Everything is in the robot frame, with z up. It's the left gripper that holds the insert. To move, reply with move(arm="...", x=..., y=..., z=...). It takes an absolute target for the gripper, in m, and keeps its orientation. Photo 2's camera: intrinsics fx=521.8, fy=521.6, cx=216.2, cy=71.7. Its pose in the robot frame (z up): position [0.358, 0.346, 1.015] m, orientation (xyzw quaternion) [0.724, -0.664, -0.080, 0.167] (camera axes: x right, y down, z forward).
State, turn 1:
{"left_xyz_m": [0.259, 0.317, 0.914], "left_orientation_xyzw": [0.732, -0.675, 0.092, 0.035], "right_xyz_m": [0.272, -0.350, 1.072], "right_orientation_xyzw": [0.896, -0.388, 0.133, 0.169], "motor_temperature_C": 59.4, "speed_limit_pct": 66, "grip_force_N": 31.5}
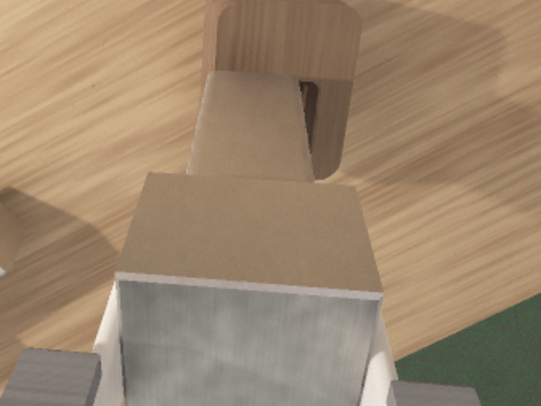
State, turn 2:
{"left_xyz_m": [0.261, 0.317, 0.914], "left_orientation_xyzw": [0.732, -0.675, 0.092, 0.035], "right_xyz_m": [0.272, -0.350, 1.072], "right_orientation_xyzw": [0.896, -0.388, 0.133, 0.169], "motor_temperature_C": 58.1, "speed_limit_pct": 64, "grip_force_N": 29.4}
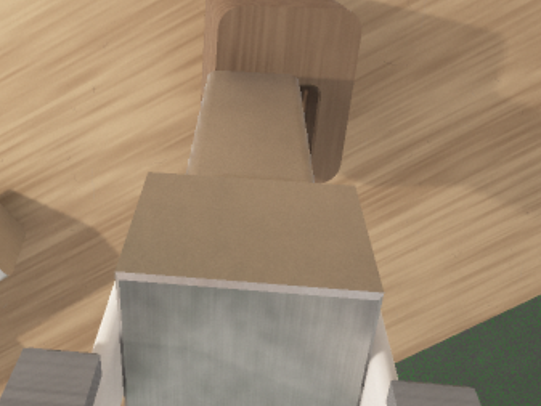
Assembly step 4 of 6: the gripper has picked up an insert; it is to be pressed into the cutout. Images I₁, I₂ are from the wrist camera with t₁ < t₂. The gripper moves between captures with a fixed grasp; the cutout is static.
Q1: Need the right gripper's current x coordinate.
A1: 0.272 m
